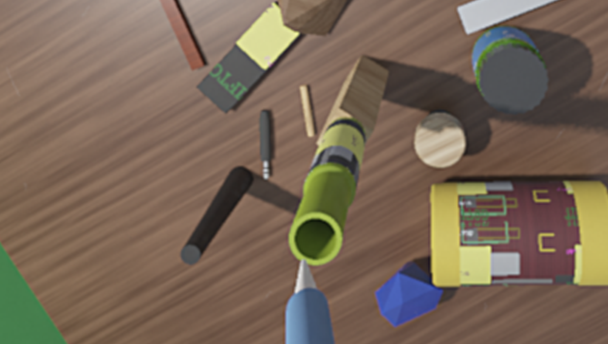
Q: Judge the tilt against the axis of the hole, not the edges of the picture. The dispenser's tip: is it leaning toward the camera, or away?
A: away
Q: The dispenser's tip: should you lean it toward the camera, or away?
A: toward
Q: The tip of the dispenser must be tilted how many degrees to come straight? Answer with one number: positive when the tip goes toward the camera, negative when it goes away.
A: +12.8°
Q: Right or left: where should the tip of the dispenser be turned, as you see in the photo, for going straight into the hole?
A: right
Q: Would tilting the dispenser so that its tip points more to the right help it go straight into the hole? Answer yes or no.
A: yes
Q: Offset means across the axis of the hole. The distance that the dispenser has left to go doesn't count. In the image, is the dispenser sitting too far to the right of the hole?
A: No
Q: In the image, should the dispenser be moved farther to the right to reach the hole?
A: Yes
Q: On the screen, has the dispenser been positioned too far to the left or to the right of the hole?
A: It has been positioned too far to the left.
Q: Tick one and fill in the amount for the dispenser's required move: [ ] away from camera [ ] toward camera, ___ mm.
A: Away from camera, 4 mm
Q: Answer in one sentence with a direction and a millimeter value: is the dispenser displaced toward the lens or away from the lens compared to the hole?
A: It is displaced 4 mm toward the lens.
